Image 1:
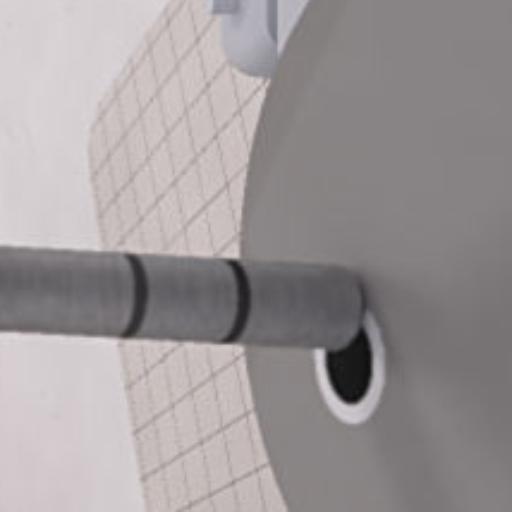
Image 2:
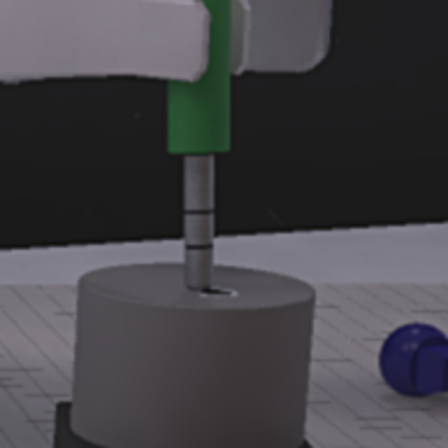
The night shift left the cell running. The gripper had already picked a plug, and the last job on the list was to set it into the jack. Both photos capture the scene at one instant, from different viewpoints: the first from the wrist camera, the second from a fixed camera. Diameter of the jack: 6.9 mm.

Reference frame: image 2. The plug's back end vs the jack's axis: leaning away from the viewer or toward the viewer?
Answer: away
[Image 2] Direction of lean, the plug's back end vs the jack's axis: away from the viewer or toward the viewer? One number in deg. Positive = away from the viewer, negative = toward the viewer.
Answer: 4.6
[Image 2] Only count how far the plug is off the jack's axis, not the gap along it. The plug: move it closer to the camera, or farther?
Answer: Closer
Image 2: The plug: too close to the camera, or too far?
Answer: Too far
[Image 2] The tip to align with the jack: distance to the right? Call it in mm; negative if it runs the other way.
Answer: 4
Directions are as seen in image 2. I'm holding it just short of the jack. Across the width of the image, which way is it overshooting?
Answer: To the left.
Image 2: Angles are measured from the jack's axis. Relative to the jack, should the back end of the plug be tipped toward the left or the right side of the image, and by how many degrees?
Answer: Toward the right side, 3.8 degrees
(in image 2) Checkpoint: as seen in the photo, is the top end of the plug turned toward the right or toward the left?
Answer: left
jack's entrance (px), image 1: (348,359)
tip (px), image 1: (347,308)
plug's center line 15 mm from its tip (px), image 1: (147,296)
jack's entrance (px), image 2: (216,292)
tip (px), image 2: (199,289)
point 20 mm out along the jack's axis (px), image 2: (222,201)
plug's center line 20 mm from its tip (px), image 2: (199,197)
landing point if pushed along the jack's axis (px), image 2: (199,291)
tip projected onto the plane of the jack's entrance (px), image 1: (352,308)
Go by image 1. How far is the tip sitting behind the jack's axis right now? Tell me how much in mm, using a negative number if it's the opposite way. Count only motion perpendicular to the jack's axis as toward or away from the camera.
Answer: -1
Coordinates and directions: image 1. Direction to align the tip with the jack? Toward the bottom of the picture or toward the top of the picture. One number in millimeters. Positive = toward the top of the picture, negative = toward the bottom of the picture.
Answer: -4
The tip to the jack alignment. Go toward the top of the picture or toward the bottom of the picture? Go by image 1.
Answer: down
